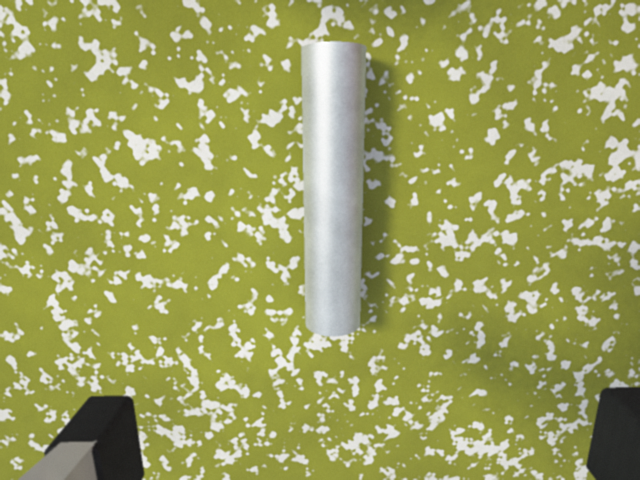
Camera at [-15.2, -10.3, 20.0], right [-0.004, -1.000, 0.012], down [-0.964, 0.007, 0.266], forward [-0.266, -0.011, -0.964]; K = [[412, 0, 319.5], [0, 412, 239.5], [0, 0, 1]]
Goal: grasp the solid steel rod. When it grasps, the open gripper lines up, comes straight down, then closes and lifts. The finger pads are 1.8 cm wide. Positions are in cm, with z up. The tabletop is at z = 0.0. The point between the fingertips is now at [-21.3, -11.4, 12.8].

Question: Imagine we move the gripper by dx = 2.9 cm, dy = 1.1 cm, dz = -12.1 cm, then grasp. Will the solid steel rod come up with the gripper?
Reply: Yes.

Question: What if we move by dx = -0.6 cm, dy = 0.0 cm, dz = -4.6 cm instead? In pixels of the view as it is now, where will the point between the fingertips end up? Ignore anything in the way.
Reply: [348, 344]

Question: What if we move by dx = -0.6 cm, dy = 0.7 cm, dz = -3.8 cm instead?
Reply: [327, 359]

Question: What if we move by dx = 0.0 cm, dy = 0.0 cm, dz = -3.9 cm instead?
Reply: [351, 340]

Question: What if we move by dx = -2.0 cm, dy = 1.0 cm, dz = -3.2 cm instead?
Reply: [319, 413]

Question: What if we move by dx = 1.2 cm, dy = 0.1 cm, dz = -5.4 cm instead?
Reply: [343, 284]
